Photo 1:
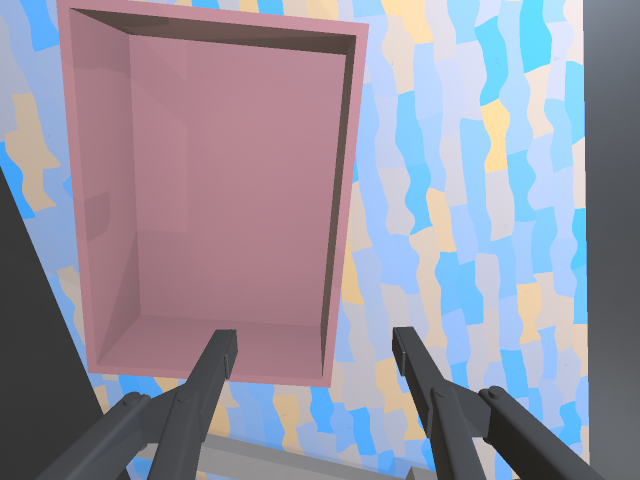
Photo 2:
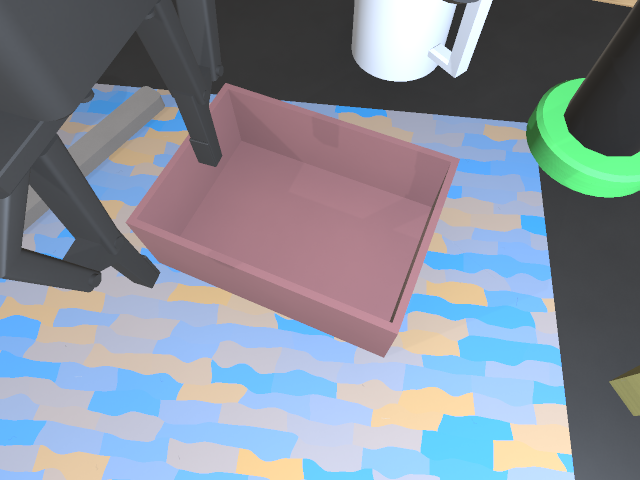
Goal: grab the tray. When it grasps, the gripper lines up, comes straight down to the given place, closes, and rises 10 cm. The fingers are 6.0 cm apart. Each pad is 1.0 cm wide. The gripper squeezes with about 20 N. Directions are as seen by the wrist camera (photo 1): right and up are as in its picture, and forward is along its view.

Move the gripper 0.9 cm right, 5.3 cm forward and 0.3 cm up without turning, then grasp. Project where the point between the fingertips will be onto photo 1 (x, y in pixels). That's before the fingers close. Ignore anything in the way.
(334, 308)

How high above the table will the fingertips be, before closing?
1.5 cm

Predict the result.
It's held firmly, and lifts cleanly.

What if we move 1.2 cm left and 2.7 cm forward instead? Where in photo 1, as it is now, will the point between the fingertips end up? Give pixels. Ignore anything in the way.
(290, 325)

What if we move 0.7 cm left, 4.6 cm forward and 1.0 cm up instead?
(301, 297)

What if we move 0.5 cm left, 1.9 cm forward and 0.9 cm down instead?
(303, 348)

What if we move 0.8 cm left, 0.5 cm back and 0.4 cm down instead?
(292, 353)

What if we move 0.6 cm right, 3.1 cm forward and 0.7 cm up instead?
(328, 307)

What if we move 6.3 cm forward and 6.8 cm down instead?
(316, 438)

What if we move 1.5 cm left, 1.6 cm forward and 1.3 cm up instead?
(279, 299)
